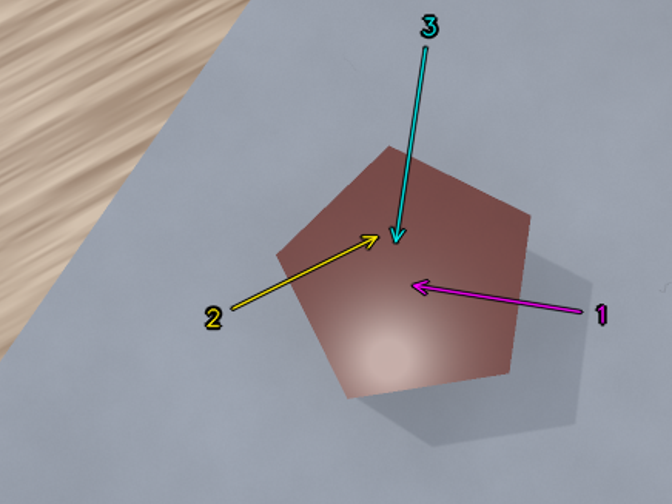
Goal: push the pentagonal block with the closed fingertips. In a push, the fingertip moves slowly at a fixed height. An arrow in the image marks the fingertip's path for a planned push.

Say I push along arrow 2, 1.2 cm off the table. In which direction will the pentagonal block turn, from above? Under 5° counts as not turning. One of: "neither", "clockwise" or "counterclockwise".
clockwise

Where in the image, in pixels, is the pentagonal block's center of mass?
(408, 284)

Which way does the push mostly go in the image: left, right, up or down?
right

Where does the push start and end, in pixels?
From (232, 308) to (376, 236)
